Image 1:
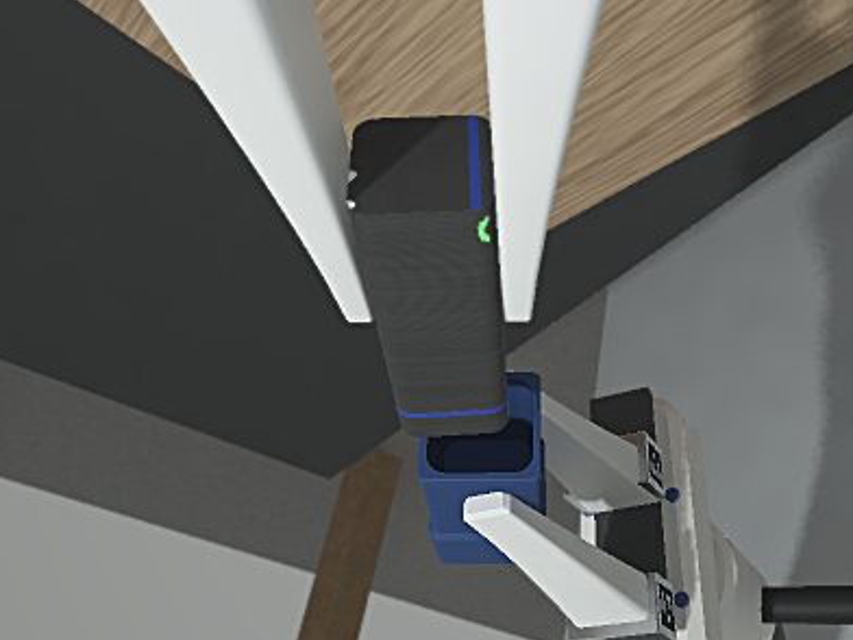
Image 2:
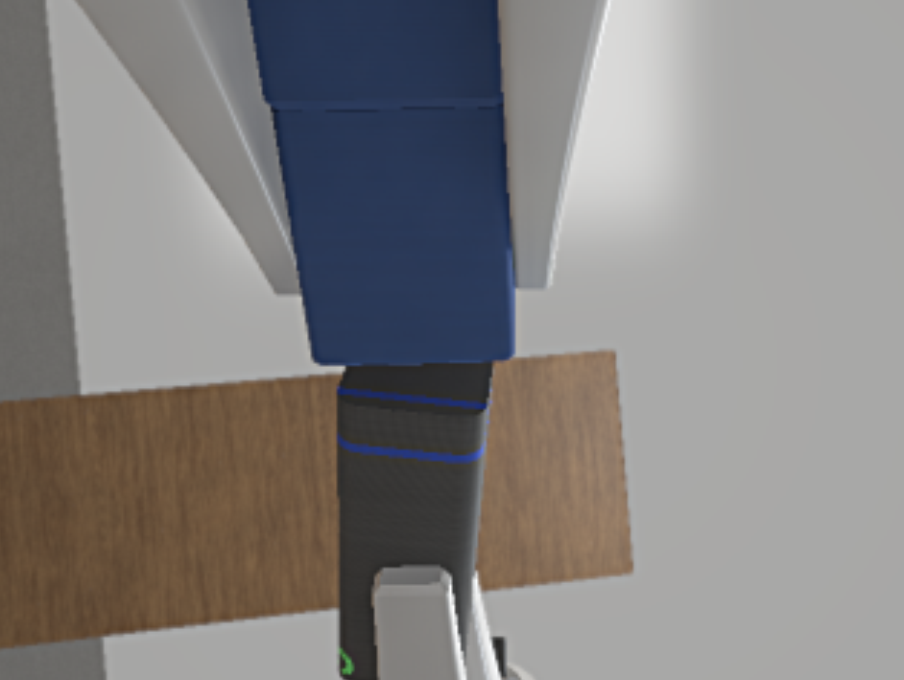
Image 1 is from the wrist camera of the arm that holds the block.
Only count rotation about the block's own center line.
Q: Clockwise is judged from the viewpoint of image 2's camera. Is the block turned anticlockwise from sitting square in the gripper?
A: no
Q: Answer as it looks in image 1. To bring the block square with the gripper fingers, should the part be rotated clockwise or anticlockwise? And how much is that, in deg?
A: 3° clockwise
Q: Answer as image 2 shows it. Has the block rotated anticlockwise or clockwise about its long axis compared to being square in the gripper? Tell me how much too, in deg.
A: 3° clockwise
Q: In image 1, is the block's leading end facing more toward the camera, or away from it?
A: away
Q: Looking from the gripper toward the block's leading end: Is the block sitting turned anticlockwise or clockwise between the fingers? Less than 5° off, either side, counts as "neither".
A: neither
